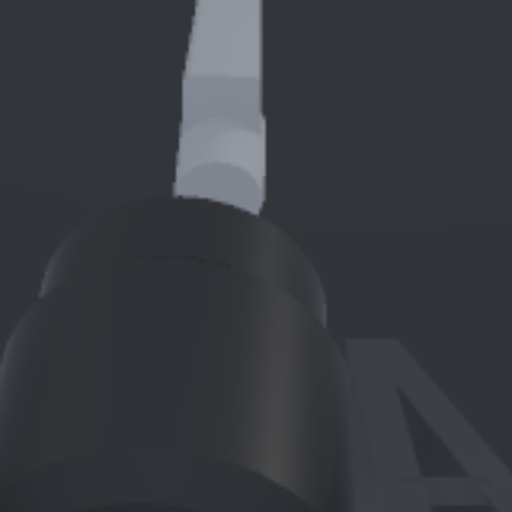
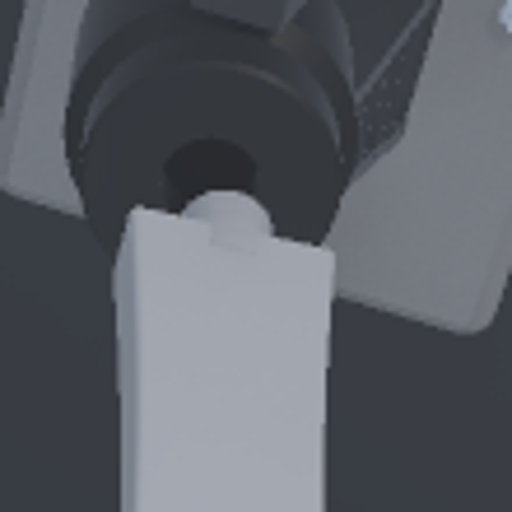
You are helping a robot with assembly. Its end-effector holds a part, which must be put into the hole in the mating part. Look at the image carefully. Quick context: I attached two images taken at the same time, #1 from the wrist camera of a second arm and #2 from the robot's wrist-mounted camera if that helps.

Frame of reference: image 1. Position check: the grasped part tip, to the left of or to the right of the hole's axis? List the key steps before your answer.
Tip at (218, 196), hole at (183, 305)
Gap along the axis ≈ 10.4 mm
Pushed straight in, it lands at (211, 300)
Its miss has a component of 27.6 px right
Scale that way ≈ 15.38 px/mm
Offset = 27.6 / 15.38 = 1.8 mm
Final answer: Right

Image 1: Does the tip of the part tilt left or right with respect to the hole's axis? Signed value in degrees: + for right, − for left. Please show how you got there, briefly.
Tip at (218, 196)
20 mm back along its center line: (230, 38)
If it were straight, that would be at (230, 37)
The difference has a component of 0.1 px left
At about 12.38 px/mm, that's 0.1 / 12.38 = 0.0 mm
Its back end leans asin(0.0 / 20) = 0° that way
Final answer: 0

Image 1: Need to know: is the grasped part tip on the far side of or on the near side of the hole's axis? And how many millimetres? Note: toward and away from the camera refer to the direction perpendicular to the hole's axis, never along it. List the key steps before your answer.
Image 1: tip at (218, 196), hole at (183, 305)
Image 2: tip at (224, 231), hole at (210, 184)
Let g be the gap along the axis, d the offset away from image 1's camera, and s the offset to the right in image 1
s ≈ 1.8 mm
In image 1 it looks 7.6 mm out along the axis: 0.67 g - 0.74 d + 0.01 s = 7.6
In image 2 it looks 1.0 mm across the axis (right is positive): -0.99 d + 0.15 s = 1.0
Solving: g = 10.5 mm, d = -0.7 mm
Final answer: Near side, 0.7 mm
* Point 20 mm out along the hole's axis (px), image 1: (200, 120)
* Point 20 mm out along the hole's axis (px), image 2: (207, 323)
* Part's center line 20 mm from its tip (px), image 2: (223, 385)
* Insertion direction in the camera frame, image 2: [0.00, -0.43, 0.90]
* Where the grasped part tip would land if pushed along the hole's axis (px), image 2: (225, 163)

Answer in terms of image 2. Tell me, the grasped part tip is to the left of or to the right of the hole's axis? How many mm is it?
Right, 1.0 mm

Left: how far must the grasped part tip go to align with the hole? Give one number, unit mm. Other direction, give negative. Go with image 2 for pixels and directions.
1.0
